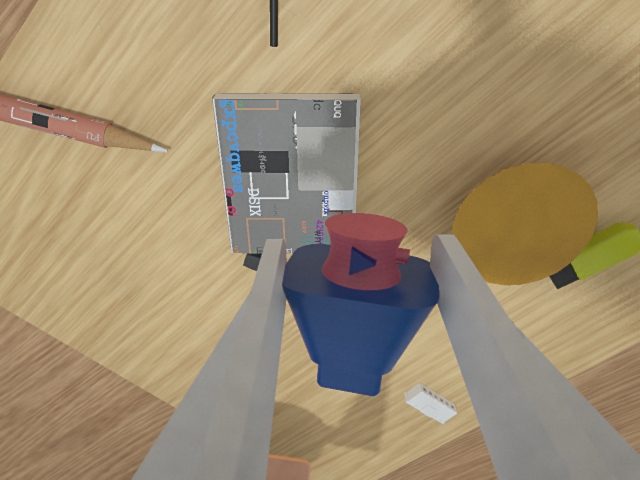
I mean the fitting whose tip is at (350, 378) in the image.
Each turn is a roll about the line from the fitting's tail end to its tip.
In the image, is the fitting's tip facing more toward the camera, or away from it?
Away

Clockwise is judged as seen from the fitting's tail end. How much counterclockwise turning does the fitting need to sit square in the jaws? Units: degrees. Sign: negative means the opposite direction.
11
